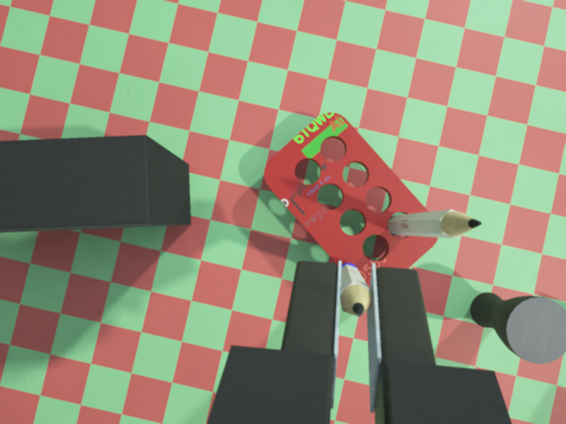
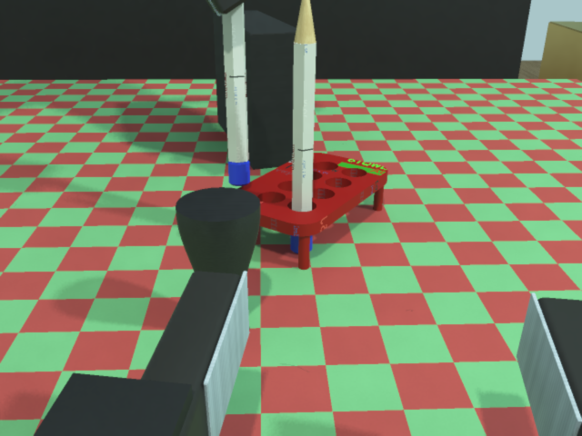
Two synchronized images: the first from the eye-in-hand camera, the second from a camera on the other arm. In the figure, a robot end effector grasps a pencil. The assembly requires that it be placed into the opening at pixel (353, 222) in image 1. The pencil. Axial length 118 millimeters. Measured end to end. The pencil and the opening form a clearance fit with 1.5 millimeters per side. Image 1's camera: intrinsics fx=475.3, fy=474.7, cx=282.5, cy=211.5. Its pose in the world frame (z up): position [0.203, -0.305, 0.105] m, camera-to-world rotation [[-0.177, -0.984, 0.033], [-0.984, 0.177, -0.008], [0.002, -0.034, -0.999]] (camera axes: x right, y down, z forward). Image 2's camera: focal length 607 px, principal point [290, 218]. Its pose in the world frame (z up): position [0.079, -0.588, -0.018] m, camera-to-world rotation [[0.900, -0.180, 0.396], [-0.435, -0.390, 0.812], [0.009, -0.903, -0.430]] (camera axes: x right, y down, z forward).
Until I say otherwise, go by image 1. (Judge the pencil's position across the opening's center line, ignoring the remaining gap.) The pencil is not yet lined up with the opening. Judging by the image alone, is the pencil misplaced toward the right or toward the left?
Toward the left

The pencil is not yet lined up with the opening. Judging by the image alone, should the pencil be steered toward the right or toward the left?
Toward the right
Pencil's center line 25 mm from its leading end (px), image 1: [349, 277]

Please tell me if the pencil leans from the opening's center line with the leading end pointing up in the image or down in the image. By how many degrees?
1° down
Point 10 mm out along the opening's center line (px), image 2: [291, 166]
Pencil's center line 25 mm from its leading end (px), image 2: [237, 132]

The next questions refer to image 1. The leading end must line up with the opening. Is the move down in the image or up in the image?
Up

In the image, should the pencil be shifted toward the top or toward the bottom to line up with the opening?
Toward the top
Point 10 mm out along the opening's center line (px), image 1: [356, 221]

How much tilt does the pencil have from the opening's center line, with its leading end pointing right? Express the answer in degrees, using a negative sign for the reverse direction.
+6

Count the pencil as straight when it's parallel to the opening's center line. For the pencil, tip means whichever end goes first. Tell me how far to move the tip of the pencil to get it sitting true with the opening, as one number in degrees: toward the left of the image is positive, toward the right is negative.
6°
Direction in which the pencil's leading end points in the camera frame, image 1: [0.11, 0.05, 0.99]
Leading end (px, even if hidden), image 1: [347, 273]
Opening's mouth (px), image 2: [291, 185]
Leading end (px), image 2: [239, 183]
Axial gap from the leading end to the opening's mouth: 2.4 mm
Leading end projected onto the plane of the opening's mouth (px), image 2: [239, 188]
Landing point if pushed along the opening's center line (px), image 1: [347, 272]
